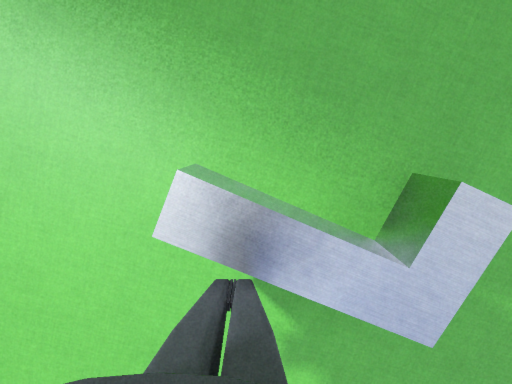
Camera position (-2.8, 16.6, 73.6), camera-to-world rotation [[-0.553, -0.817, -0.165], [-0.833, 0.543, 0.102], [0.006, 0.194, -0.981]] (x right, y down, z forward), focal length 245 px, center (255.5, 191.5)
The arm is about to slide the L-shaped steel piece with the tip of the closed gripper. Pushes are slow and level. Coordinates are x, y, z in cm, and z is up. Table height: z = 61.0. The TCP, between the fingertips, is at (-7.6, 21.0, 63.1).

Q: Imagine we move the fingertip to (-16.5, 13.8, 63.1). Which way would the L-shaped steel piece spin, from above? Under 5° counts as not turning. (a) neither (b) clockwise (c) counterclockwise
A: a

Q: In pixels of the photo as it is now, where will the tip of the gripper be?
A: (454, 344)
